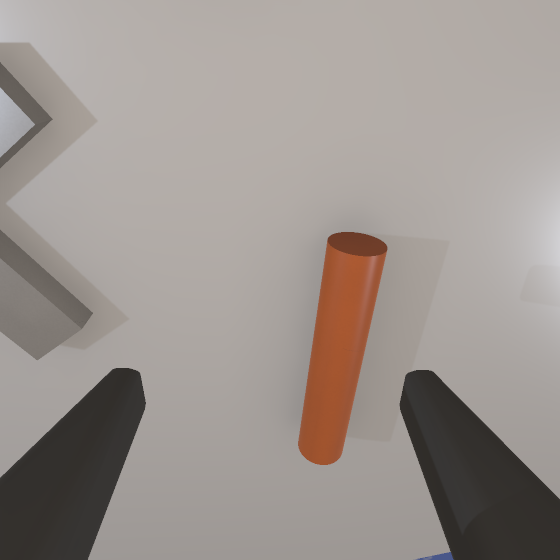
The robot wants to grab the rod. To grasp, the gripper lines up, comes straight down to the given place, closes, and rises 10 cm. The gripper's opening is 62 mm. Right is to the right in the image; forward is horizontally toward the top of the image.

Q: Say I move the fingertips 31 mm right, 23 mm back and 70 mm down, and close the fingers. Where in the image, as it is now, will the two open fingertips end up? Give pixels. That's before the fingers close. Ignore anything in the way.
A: [273, 311] and [423, 312]

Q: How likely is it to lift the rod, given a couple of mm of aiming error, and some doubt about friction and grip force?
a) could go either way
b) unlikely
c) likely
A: a
